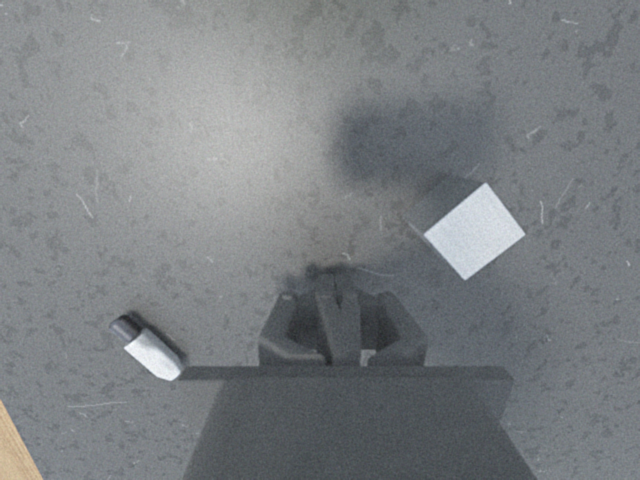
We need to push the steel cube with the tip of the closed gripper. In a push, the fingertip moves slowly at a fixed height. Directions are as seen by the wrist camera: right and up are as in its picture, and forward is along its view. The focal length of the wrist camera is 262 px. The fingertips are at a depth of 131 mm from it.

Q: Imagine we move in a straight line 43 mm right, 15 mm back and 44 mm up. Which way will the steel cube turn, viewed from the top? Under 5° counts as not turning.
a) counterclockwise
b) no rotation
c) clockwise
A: c

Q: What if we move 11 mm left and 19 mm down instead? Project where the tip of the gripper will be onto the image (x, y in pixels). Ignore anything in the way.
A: (312, 332)

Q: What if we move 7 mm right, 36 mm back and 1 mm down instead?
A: (357, 317)
